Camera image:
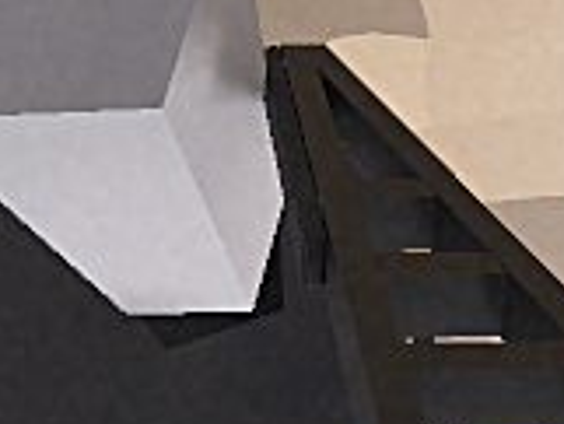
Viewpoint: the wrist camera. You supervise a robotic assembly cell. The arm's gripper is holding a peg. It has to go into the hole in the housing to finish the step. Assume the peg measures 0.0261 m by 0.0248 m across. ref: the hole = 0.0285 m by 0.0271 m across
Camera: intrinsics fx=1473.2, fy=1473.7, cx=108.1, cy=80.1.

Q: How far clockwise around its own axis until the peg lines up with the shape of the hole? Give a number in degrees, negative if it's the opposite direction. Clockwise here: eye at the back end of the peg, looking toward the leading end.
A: -18
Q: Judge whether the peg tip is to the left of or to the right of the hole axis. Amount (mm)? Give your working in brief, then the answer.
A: Leading end at [187, 227], hole at [196, 248]
Gap along the axis ≈ 19.1 mm
Pushed straight in, it lands at [183, 250]
Its miss has a component of 13.3 px left
Scale that way ≈ 7.0 px/mm
Offset = 13.3 / 7.0 = 1.9 mm
So: Left, 1.9 mm
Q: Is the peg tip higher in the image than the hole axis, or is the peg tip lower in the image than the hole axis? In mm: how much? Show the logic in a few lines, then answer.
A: Leading end at [187, 227], hole at [196, 248]
Gap along the axis ≈ 19.1 mm
Pushed straight in, it lands at [183, 250]
Its miss has a component of 1.6 px toward the bottom of the picture
Scale that way ≈ 6.95 px/mm
Offset = 1.6 / 6.95 = 0.2 mm
So: Lower, 0.2 mm
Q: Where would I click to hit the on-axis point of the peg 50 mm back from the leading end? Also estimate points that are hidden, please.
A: [138, 137]
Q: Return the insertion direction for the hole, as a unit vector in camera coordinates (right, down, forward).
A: [0.02, 0.27, 0.96]
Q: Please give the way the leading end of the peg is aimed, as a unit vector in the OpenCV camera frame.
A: [0.15, 0.27, 0.95]
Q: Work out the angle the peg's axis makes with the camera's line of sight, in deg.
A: 12°
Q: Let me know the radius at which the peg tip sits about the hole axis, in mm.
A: 1.9 mm
